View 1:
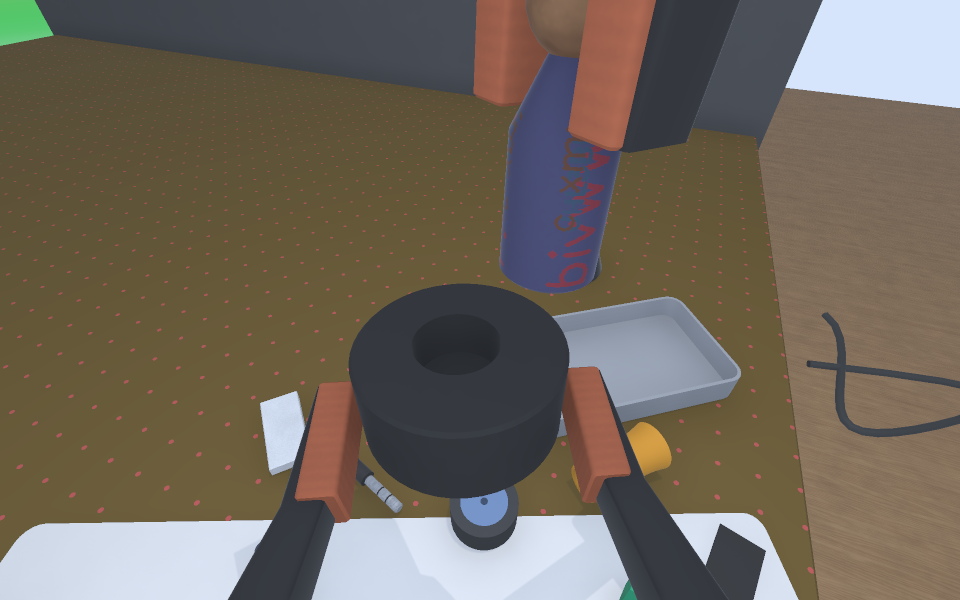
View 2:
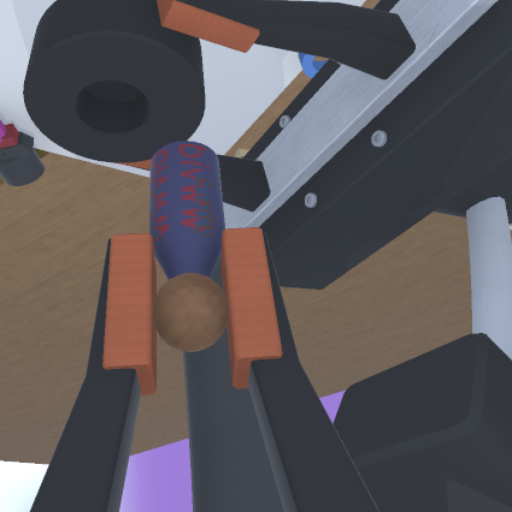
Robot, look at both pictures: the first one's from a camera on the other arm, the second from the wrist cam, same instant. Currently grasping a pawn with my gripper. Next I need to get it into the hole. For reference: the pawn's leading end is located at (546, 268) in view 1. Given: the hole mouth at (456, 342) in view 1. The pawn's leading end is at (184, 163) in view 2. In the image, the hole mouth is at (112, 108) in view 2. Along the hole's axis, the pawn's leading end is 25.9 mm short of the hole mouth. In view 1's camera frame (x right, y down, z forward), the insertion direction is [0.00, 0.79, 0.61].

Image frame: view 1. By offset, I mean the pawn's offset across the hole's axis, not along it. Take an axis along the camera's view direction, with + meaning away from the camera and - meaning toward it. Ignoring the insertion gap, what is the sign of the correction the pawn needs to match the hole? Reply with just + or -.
+

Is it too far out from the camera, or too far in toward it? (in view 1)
Too far in toward the camera, 10.7 mm.

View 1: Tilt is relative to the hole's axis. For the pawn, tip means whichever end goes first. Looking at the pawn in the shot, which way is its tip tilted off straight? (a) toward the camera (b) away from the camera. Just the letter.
a

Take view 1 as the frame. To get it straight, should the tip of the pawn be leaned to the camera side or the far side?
Lean it 2° to the far side.

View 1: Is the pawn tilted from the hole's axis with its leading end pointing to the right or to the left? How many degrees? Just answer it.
left, 3 degrees
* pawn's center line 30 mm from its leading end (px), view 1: (577, 53)
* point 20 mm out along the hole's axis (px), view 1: (451, 262)
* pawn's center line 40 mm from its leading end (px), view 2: (191, 334)
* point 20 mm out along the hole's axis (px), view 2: (108, 167)
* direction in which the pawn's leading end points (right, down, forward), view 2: [-0.06, -0.74, 0.67]
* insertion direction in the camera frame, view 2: [-0.06, -0.78, 0.62]
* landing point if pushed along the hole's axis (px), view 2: (181, 84)
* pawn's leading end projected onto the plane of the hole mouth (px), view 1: (535, 381)

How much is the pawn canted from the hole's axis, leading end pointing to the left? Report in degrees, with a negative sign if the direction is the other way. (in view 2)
0
